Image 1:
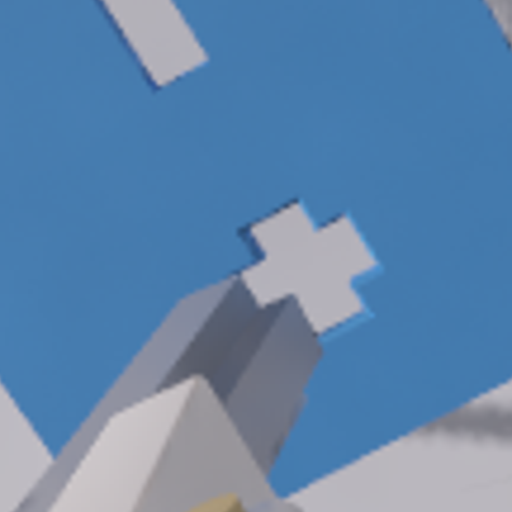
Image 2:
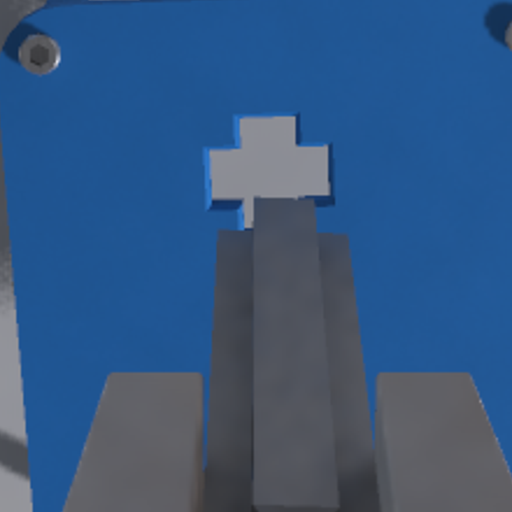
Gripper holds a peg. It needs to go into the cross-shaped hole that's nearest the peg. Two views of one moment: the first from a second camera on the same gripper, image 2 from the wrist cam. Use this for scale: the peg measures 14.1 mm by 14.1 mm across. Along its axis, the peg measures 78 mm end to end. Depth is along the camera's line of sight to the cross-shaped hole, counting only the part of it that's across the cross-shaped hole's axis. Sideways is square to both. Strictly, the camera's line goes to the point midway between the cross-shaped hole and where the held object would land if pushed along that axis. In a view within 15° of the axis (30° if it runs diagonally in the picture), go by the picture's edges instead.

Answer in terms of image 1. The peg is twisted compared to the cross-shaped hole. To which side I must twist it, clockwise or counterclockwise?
Counterclockwise
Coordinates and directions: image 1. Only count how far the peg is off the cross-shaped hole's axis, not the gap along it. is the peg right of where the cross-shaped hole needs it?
no
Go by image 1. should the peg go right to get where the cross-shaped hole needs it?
yes
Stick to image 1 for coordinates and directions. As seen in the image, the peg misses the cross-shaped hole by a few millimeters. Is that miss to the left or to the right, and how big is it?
To the left, 2.5 mm
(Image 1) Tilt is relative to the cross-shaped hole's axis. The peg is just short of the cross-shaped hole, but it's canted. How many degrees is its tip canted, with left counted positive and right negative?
-3°
